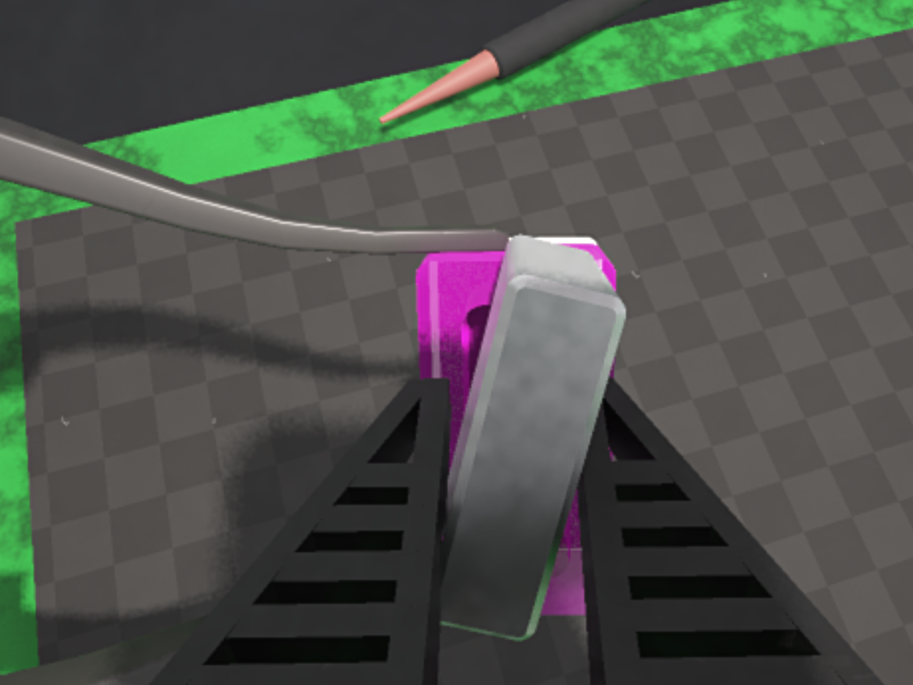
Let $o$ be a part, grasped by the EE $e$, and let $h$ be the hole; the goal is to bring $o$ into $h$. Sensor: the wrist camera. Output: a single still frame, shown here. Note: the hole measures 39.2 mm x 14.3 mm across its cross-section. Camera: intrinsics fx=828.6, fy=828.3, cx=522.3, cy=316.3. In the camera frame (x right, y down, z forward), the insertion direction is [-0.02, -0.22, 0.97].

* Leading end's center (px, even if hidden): [518, 376]
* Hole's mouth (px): [517, 447]
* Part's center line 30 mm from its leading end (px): [521, 470]
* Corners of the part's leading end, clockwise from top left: [515, 240], [587, 258], [520, 503], [453, 487]
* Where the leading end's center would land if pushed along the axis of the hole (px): [518, 372]
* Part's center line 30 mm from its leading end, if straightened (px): [521, 470]

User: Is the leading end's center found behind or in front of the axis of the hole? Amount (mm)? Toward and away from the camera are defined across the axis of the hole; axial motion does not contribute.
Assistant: In front, 10.5 mm

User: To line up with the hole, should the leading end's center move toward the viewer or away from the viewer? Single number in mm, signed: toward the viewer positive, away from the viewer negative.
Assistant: -10.5

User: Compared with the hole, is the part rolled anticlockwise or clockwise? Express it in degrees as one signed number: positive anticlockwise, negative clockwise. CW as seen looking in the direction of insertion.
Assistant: -15

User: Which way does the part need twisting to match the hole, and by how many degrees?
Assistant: Counterclockwise, 15°

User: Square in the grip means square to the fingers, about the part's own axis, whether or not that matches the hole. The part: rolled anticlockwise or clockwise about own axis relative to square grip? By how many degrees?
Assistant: Clockwise, 15°
